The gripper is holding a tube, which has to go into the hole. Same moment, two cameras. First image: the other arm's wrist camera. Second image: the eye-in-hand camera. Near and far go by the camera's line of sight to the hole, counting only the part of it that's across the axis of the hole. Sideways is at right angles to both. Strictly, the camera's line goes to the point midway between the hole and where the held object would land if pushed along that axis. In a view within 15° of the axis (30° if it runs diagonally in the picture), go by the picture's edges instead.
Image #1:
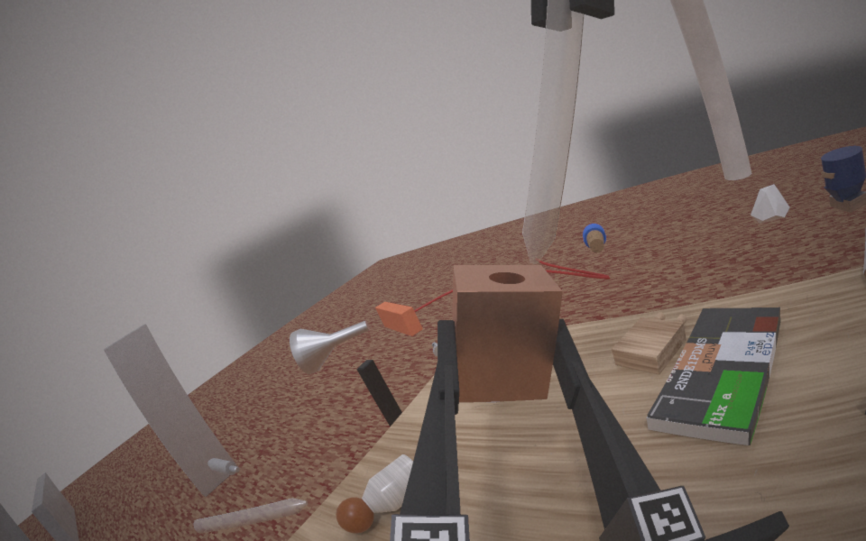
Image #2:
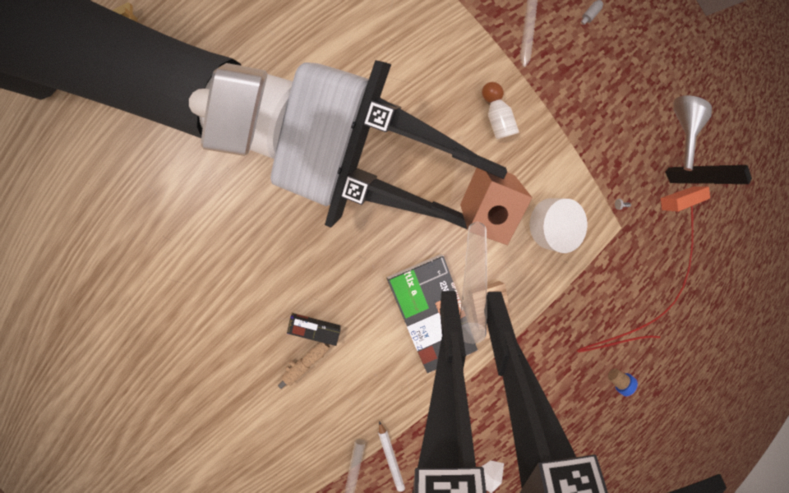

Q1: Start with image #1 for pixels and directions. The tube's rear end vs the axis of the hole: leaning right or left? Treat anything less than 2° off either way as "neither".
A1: right
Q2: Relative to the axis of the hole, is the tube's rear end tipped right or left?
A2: right
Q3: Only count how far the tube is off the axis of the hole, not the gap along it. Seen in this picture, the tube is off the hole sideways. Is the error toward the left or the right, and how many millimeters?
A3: Toward the right, 9 mm
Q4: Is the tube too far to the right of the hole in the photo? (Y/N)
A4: Y
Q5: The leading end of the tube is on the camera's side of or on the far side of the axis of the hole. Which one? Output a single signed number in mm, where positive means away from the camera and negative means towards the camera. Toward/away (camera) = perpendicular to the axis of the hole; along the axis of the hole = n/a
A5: -12
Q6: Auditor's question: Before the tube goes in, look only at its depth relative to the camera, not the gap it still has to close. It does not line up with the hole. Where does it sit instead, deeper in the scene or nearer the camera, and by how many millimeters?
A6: Nearer the camera, 12 mm
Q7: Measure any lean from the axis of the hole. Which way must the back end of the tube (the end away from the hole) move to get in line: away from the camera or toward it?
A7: Away from the camera
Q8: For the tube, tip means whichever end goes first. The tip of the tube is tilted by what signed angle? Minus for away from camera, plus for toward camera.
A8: -8°
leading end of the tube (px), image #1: (534, 262)
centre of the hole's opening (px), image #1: (507, 277)
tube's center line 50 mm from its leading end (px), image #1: (556, 113)
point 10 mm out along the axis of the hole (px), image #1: (508, 252)
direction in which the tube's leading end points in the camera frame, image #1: [-0.05, 0.89, 0.45]
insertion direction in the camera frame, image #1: [0.00, 0.95, 0.31]
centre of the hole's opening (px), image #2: (497, 215)
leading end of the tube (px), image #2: (477, 223)
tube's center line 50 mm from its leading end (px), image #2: (476, 265)
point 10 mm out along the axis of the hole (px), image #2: (501, 221)
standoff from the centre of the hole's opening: 10 mm
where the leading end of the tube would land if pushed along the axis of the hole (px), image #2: (475, 216)
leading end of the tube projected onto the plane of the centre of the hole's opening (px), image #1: (531, 290)
